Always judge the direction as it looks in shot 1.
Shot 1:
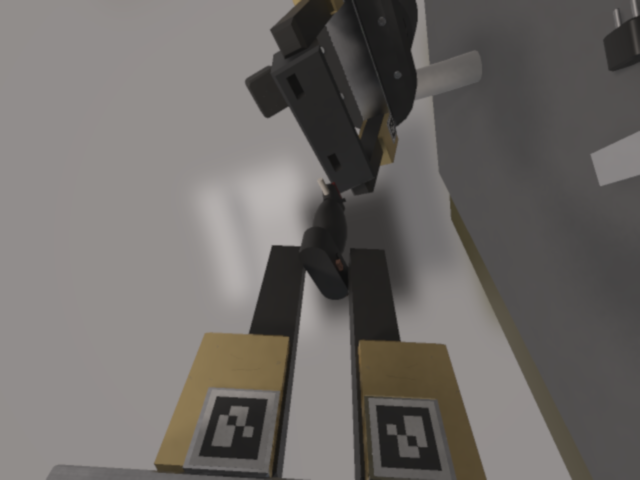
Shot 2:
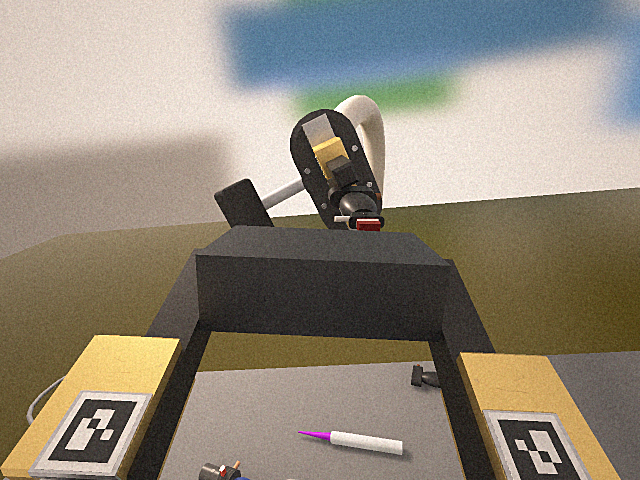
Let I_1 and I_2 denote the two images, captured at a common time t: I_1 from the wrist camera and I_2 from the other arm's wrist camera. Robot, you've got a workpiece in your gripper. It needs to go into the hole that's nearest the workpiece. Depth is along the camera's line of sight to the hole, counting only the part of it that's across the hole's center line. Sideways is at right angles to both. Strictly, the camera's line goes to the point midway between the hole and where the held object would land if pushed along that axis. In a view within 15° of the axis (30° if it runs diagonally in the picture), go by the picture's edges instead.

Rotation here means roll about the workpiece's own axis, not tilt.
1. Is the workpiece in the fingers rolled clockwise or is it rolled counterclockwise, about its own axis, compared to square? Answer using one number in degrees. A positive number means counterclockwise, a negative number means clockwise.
26
